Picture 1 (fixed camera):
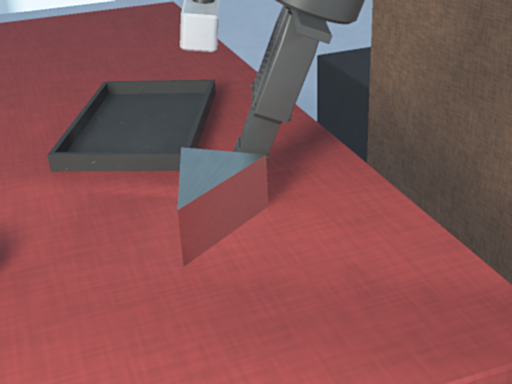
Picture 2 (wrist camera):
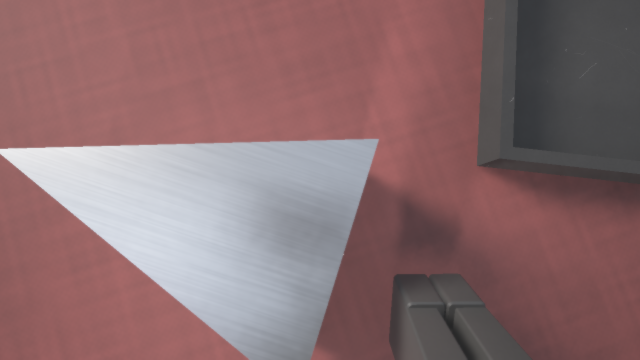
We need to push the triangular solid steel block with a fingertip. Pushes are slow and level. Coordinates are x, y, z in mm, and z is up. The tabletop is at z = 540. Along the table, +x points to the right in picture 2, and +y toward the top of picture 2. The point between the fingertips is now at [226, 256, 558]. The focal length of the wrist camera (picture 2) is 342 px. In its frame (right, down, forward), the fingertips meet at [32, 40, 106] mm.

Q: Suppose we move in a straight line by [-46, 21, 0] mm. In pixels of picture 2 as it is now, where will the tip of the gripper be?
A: [278, 241]

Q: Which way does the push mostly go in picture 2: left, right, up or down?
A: left

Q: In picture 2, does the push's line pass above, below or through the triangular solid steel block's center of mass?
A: Through it

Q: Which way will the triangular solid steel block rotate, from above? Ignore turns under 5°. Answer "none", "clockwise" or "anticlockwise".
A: none

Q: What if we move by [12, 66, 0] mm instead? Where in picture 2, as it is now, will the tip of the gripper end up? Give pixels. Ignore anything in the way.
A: [452, 104]

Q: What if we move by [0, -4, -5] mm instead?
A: [419, 317]

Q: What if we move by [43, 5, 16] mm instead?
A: [602, 303]
